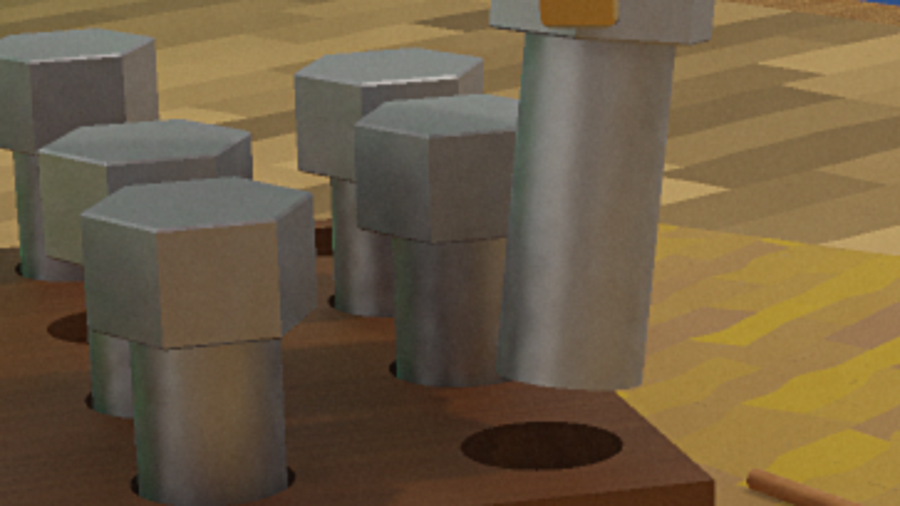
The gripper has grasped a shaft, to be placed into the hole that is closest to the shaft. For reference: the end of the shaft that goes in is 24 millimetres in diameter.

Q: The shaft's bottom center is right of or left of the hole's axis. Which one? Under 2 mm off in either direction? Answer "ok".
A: Right

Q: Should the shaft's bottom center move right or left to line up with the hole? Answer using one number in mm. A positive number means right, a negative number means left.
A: -4.6

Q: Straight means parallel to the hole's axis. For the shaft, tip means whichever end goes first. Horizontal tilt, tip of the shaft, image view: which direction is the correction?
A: Right

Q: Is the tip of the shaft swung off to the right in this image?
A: No.

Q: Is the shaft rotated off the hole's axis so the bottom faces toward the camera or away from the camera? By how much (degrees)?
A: 7 deg toward

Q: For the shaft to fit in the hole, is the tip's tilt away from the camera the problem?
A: No

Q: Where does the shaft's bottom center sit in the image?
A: [568, 376]

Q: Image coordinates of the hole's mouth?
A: [541, 445]

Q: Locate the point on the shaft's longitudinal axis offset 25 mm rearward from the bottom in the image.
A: [583, 223]

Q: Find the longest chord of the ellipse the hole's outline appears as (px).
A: 162

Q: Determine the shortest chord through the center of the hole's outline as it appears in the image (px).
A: 49

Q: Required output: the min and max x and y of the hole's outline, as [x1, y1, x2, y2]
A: [460, 421, 623, 470]

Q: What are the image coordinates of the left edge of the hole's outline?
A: [460, 446]

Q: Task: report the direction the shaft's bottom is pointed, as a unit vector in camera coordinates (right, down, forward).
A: [-0.07, 0.97, 0.25]

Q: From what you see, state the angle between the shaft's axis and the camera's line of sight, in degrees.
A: 81

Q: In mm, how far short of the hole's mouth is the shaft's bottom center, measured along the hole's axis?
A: 11.8 mm

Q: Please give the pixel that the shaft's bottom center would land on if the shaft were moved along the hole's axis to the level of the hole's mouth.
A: [569, 445]

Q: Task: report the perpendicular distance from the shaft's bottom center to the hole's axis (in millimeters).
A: 4.6
